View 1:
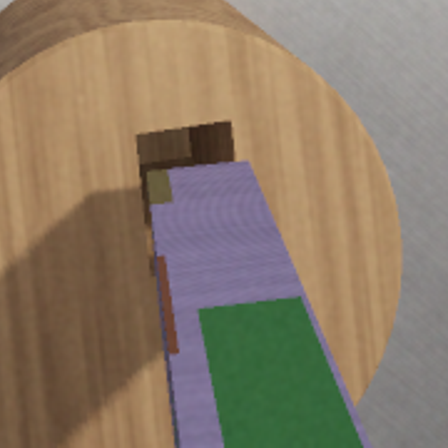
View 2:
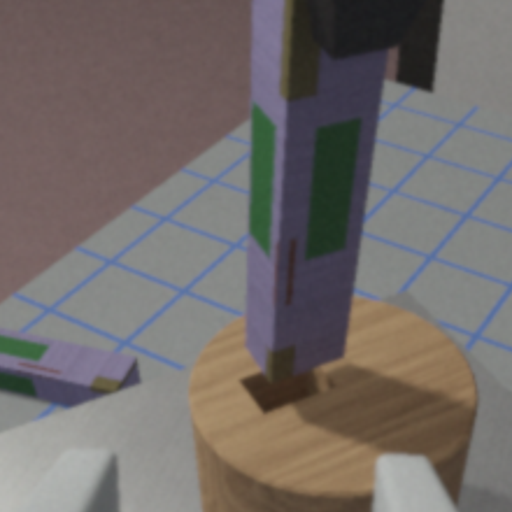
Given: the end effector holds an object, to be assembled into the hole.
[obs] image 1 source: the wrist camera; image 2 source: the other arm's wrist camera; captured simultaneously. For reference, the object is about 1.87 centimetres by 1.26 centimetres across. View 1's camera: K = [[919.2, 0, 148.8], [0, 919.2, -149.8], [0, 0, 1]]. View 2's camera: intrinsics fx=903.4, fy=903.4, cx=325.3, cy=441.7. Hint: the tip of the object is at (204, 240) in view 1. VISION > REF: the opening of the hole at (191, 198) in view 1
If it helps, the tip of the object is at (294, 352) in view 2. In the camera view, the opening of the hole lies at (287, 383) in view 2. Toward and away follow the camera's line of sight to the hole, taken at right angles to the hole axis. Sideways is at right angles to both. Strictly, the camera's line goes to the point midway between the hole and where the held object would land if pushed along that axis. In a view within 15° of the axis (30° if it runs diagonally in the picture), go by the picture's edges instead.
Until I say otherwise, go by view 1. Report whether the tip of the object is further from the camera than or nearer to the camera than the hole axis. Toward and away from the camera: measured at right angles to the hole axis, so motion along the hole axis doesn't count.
Further
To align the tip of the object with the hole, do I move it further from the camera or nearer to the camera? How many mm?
Nearer, 2 mm
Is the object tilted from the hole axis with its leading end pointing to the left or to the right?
Right
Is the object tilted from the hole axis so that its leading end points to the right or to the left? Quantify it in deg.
Right, 5 degrees
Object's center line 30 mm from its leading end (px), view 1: (241, 394)
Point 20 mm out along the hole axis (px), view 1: (223, 267)
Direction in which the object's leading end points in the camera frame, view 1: [-0.05, -0.03, 1.00]
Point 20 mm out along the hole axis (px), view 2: (287, 315)
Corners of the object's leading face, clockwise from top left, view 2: (244, 346), (317, 322), (344, 357), (270, 383)
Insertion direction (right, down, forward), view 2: [-0.03, 0.68, 0.73]
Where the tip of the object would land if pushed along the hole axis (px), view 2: (294, 380)
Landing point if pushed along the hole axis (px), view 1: (191, 212)
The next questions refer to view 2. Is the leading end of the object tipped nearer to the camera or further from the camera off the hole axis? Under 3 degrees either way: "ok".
Further
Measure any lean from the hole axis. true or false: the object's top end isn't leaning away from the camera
true
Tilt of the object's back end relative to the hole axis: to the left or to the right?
Right
